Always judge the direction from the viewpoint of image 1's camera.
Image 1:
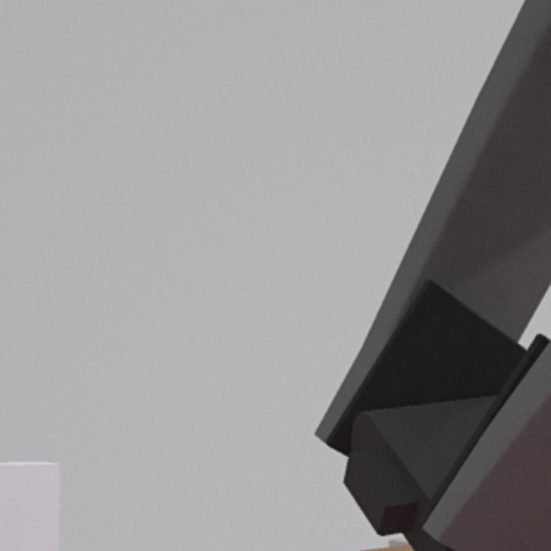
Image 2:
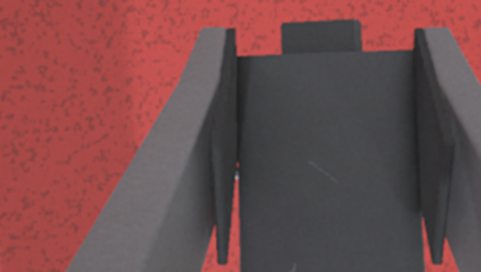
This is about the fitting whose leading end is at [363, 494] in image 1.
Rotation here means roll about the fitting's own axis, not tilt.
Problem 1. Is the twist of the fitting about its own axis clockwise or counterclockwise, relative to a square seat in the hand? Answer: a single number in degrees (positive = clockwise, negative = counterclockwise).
17
